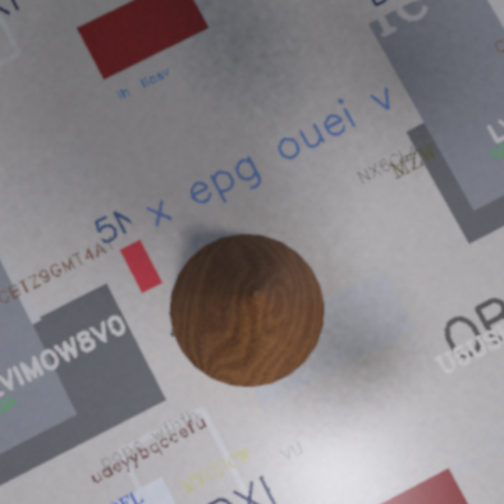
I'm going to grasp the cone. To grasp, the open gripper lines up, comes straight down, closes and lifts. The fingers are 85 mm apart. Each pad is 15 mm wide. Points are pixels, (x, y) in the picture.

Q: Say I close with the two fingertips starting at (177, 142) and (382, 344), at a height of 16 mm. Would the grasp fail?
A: Yes.
